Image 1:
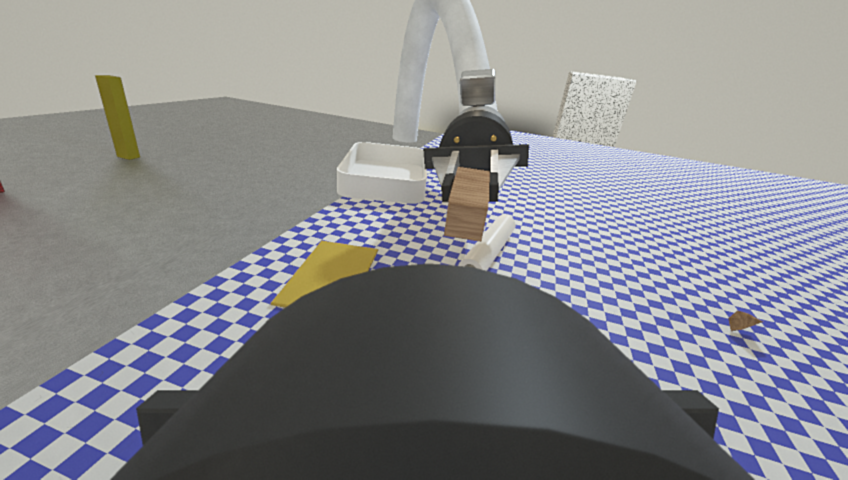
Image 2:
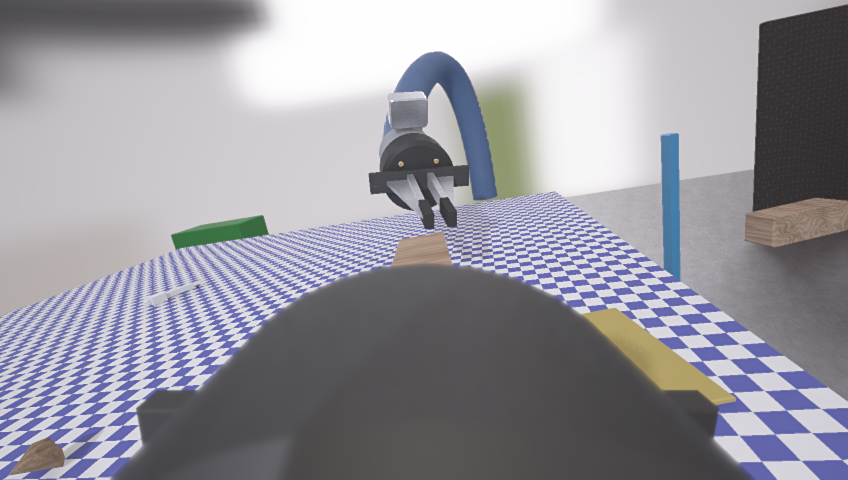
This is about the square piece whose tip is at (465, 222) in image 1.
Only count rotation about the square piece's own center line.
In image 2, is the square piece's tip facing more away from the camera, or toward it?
Away
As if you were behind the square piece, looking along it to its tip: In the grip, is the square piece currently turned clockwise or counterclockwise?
Counterclockwise
